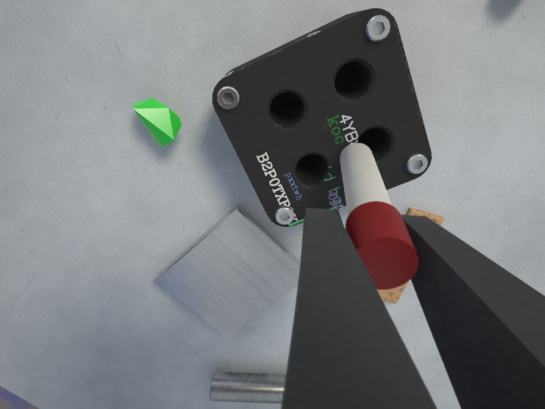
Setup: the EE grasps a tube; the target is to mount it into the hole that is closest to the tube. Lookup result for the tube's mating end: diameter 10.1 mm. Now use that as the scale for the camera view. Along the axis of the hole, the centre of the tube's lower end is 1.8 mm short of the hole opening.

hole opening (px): (374, 145)
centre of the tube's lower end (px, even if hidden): (355, 157)
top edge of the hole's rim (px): (377, 128)
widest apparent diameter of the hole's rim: 36 px
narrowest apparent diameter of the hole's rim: 32 px
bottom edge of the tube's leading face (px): (354, 170)
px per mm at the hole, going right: 3.2
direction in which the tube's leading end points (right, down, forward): [0.11, -0.47, 0.87]
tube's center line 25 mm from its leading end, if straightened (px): (377, 188)
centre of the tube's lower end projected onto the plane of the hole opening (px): (354, 155)
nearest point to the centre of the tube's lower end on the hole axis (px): (376, 147)
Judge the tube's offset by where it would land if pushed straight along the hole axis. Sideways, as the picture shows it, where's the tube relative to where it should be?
Too far left
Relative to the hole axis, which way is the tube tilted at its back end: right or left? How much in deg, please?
6° left
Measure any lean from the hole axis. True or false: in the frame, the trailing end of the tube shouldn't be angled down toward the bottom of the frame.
True
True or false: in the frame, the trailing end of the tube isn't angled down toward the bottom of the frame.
False
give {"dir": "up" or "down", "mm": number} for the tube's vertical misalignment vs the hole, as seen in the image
{"dir": "down", "mm": 3.2}
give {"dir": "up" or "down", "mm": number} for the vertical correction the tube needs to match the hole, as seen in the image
{"dir": "up", "mm": 3.2}
